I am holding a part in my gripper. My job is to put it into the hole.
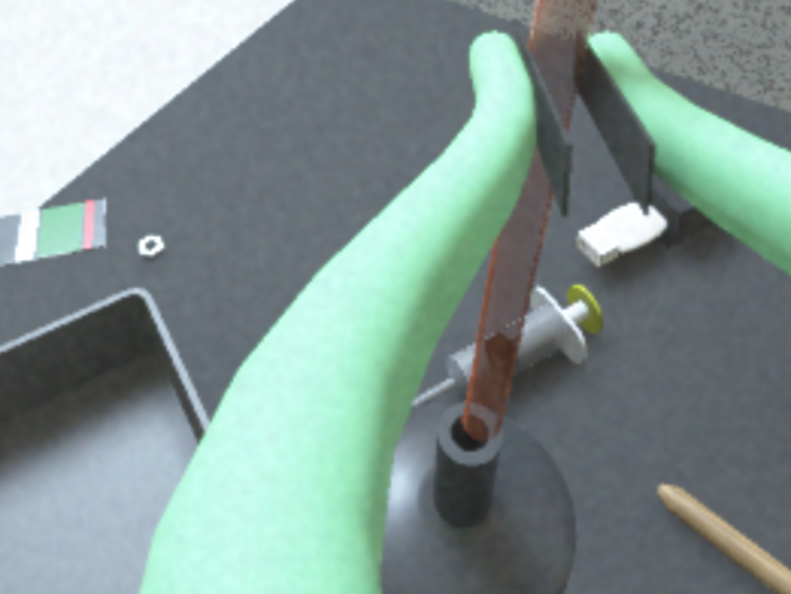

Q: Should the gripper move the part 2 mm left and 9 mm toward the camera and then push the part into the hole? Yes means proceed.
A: No. That move goes the wrong way. Swing the part's tail end 2 degrees left, pivoting on its tip. Shift the part 2 mm left and 9 mm away from the camera. Then guide it straight in.
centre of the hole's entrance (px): [469, 432]
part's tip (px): [482, 422]
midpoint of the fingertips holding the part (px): [546, 55]
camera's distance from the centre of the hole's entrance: 22.4 cm
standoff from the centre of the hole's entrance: 21 mm
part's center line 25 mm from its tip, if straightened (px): [491, 353]
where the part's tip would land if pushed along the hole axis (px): [475, 471]
